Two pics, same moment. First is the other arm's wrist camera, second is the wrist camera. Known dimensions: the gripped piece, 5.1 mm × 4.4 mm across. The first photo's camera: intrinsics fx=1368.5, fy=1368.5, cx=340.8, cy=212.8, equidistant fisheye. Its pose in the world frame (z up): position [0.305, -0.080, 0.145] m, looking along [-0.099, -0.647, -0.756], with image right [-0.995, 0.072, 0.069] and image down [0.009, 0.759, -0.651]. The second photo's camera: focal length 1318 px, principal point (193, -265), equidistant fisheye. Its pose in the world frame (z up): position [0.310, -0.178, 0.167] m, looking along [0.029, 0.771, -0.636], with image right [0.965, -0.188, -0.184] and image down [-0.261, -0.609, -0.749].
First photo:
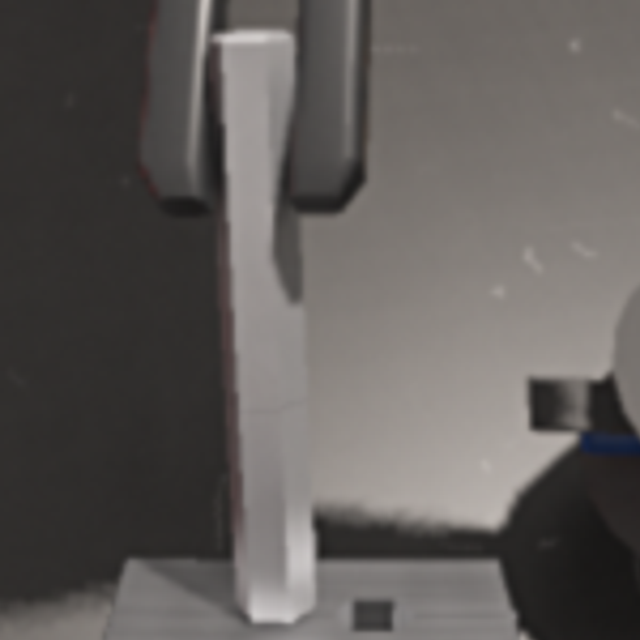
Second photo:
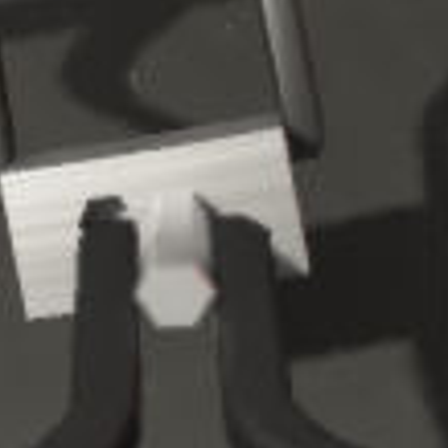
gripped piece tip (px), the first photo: (276, 609)
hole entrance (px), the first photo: (374, 614)
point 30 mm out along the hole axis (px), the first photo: (383, 157)
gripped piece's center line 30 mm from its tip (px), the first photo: (255, 151)
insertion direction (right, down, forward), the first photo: [-0.01, 0.98, 0.19]
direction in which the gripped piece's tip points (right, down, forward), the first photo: [0.03, 0.98, 0.19]
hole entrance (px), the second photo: (107, 221)
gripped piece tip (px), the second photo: (176, 213)
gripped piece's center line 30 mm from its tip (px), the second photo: (176, 276)
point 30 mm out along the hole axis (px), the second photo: (66, 288)
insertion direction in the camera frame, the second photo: [0.03, 0.21, 0.98]
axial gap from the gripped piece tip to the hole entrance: 0 mm
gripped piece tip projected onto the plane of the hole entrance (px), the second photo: (176, 212)
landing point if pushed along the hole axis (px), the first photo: (276, 612)
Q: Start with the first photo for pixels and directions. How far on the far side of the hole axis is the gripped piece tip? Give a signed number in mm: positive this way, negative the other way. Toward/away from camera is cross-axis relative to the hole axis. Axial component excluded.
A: 0
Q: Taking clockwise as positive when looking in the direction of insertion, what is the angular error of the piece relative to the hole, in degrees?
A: 8°
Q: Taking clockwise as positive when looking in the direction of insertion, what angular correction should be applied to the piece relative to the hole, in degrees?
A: -8°
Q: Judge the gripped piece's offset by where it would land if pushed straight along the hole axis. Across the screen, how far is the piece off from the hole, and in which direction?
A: 6 mm to the left
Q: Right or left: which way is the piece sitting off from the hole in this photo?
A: left
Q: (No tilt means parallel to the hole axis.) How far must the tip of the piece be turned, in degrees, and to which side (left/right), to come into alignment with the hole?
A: 2 degrees, left
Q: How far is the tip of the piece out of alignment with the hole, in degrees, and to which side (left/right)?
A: 2 degrees, right
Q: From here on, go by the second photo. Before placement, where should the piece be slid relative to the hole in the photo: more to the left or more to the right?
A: It should be slid more to the left.
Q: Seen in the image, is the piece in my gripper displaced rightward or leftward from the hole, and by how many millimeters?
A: Rightward, 6 mm
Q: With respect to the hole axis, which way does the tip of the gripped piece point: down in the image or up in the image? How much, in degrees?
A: 0°
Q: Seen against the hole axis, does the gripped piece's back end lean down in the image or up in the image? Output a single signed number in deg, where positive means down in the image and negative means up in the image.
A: 0
